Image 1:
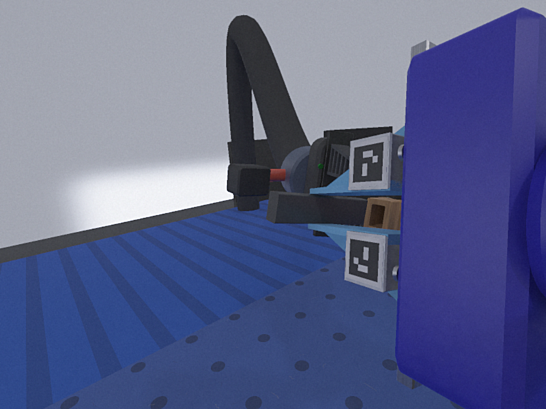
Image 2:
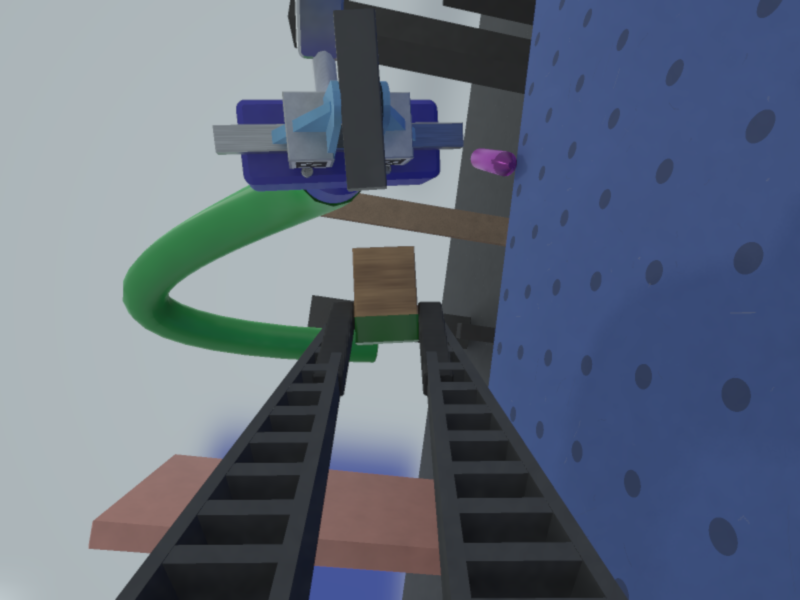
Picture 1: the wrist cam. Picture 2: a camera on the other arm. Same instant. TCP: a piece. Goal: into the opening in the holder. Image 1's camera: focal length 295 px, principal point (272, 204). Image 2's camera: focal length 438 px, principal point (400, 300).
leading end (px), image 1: (360, 210)
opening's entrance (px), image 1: (376, 216)
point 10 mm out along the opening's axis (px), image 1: (368, 217)
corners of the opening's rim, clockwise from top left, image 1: (372, 203), (385, 206), (381, 228), (368, 225)
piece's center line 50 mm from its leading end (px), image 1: (275, 207)
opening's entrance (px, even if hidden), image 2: (383, 252)
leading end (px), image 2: (367, 189)
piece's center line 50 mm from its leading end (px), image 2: (355, 21)
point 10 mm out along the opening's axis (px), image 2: (381, 221)
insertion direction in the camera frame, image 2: [0.05, 0.99, -0.14]
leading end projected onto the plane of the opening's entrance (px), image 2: (370, 252)
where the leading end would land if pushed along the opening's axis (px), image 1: (378, 209)
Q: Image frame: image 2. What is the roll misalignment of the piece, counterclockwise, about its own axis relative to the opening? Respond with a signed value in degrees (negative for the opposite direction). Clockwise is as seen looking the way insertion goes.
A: -2
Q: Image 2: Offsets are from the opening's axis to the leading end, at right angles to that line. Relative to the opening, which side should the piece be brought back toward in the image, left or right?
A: Right
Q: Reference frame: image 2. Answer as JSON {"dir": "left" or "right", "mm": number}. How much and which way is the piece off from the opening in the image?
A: {"dir": "left", "mm": 4}
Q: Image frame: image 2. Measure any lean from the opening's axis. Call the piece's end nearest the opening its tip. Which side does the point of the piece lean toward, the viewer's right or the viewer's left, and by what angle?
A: The viewer's right, 2°
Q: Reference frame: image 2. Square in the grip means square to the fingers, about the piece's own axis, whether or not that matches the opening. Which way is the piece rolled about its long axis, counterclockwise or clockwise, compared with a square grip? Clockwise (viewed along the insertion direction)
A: clockwise
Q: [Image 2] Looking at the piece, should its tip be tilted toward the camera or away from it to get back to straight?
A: toward
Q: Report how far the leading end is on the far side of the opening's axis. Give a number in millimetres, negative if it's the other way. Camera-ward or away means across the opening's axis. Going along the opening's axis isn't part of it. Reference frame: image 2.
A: 0
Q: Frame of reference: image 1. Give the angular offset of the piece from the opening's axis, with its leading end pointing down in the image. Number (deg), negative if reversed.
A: 7
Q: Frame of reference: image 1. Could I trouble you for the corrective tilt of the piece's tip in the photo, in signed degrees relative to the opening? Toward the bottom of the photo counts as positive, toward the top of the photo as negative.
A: -7°
